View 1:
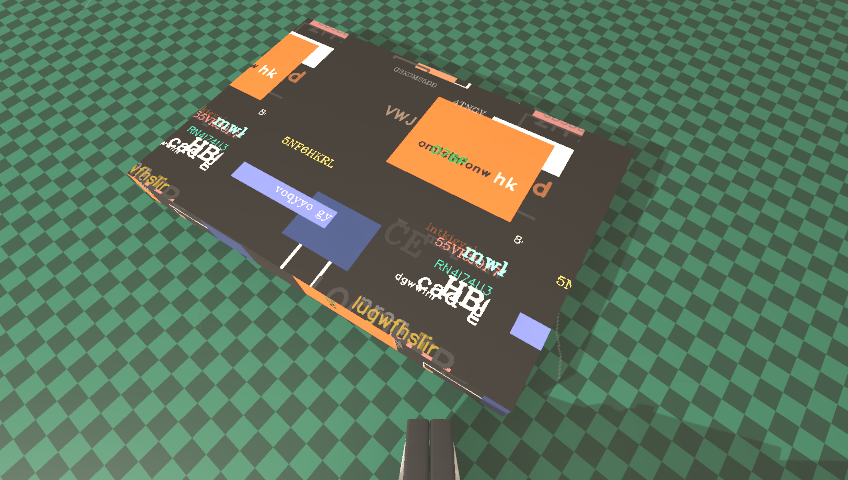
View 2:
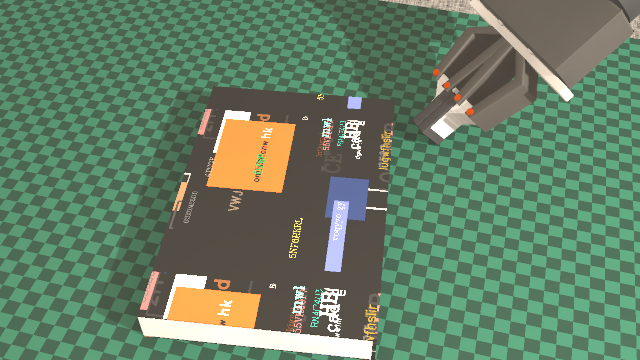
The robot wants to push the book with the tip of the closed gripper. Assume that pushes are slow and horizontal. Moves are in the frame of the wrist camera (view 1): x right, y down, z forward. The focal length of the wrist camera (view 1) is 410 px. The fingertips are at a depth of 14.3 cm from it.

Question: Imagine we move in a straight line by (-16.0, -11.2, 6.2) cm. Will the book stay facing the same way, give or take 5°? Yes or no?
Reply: Yes

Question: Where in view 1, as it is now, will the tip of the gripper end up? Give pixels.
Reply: (108, 156)

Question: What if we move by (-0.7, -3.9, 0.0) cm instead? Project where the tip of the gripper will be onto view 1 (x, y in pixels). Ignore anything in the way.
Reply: (410, 331)

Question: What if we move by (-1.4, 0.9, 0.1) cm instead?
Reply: (389, 467)

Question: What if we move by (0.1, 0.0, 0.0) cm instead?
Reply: (431, 443)
